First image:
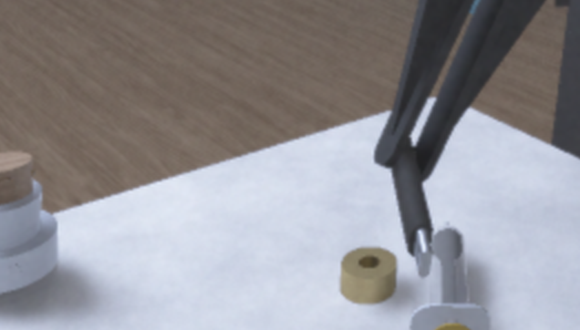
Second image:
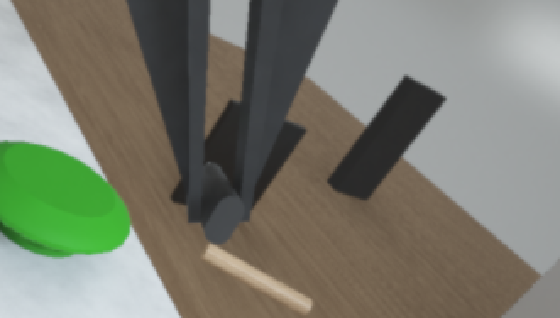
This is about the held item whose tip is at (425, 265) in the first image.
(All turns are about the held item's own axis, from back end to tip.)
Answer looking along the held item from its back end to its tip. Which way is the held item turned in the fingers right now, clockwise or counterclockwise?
Clockwise
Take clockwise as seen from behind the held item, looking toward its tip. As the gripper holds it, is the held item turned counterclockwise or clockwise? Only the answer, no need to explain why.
Clockwise
